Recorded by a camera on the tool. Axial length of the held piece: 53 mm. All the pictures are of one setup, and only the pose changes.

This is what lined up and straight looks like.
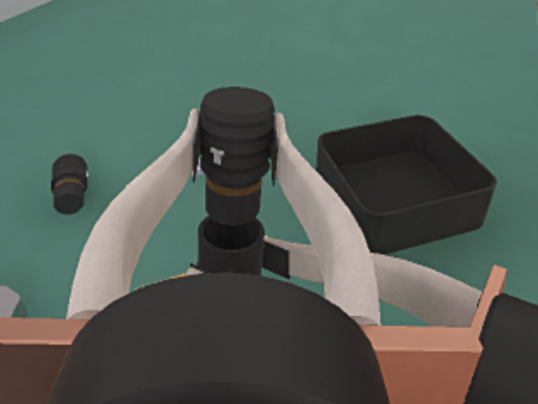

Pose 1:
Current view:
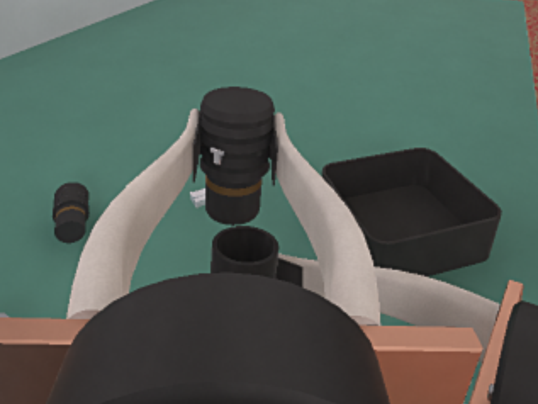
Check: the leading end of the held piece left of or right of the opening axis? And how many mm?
7 mm left

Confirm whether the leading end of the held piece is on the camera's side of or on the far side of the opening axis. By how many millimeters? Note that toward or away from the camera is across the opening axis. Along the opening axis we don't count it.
2 mm to the far side

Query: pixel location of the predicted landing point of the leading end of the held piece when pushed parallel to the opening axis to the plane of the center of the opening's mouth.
(230, 241)

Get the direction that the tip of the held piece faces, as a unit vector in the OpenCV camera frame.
[-0.07, 0.91, 0.40]

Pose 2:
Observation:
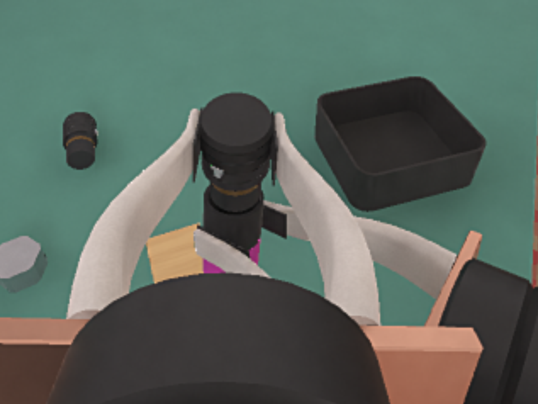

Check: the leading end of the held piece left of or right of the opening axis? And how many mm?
1 mm right

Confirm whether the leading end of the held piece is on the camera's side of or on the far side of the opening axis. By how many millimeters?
7 mm to the camera's side

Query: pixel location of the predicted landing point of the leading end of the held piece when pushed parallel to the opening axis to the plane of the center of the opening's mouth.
(234, 206)

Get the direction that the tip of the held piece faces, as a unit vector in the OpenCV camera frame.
[-0.06, 0.67, 0.74]

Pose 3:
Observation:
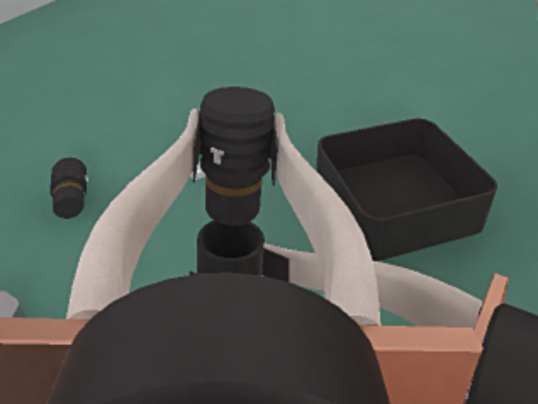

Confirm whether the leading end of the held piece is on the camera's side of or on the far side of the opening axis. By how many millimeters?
2 mm to the far side

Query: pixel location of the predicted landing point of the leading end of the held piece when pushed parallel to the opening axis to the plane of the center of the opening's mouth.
(231, 234)

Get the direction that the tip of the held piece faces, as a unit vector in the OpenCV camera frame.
[-0.07, 0.91, 0.40]

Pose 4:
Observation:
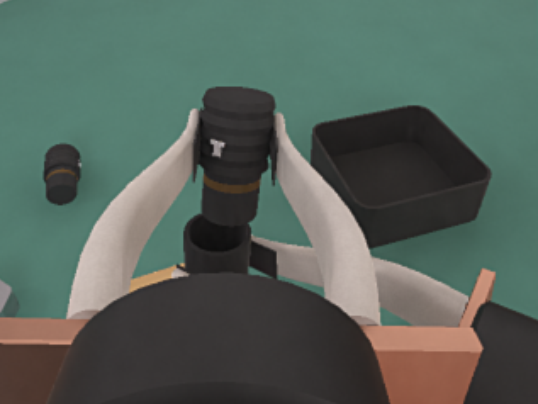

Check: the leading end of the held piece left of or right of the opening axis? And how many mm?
5 mm right

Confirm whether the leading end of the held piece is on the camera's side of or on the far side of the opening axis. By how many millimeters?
3 mm to the camera's side

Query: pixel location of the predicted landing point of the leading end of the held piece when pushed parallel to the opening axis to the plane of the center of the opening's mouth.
(227, 235)

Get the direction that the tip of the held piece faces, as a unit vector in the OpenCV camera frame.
[-0.11, 0.96, 0.26]
